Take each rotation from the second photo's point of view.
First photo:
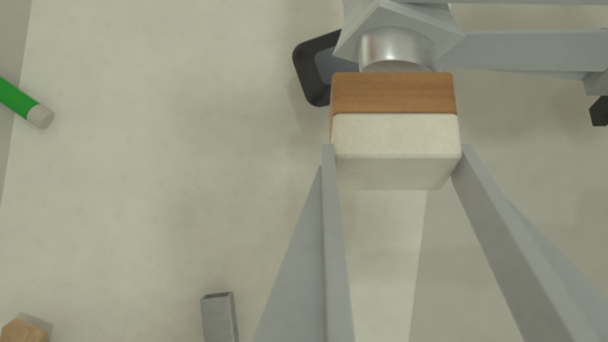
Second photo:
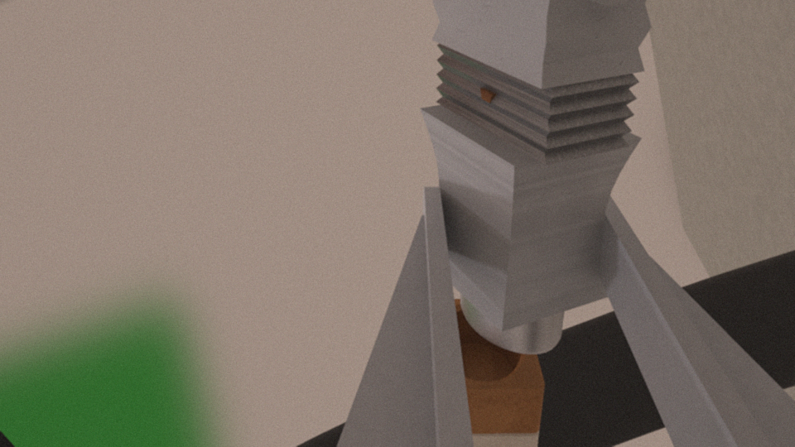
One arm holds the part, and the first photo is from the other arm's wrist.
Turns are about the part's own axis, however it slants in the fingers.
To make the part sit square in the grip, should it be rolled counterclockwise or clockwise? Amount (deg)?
26.8° clockwise
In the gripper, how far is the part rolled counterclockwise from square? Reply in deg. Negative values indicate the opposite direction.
26.8
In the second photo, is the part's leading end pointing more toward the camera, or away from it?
Away
